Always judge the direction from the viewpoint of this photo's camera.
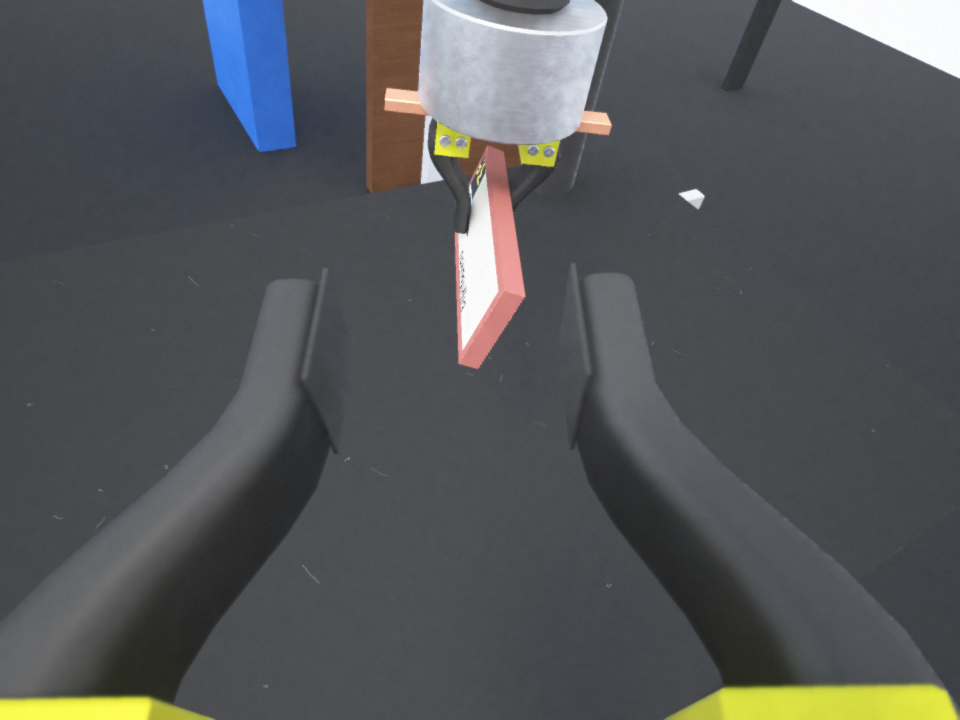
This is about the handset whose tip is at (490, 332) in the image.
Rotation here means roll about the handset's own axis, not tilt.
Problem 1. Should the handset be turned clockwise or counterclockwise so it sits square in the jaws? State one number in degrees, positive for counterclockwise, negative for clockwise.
17
